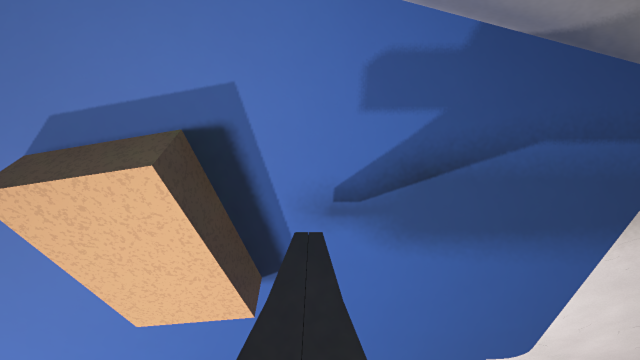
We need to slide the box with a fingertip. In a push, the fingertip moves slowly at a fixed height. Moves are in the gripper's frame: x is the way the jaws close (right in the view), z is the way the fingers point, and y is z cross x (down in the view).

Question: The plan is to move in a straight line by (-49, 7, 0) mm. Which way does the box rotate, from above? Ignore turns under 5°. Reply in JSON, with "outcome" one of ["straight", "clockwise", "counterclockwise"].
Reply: {"outcome": "straight"}
